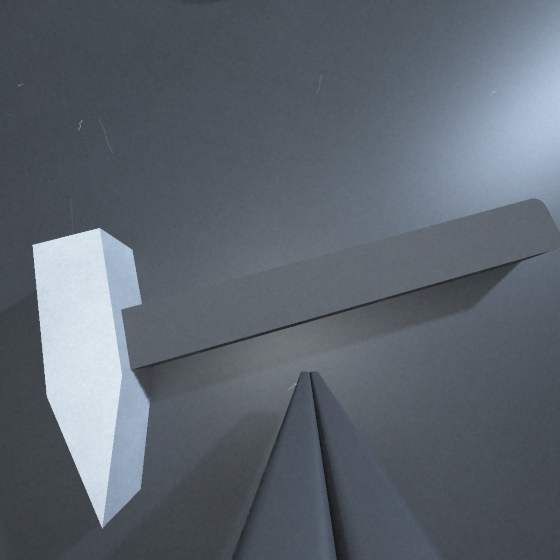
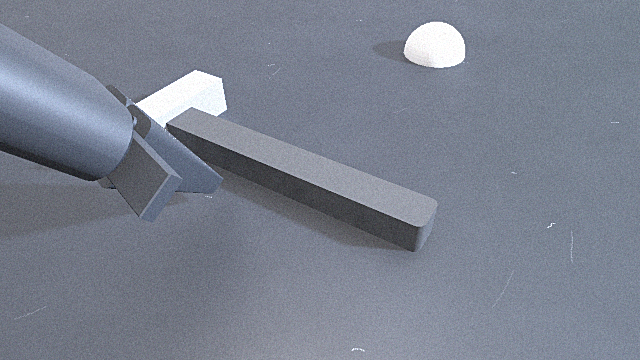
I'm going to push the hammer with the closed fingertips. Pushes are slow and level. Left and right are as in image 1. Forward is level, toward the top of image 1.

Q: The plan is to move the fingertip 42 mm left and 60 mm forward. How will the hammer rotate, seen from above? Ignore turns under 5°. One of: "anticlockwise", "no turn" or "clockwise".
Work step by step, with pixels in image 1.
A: The push goes from [308, 380] to [197, 216].
In image 1, it goes mostly up.
The center of mass is at [128, 333].
The push's line passes right of the center of mass.
Pushing up, right of the center of mass, turns it counterclockwise.
Answer: anticlockwise

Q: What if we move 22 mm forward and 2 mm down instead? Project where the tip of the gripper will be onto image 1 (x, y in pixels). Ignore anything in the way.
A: [306, 316]

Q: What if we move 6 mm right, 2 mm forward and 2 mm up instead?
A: [325, 373]
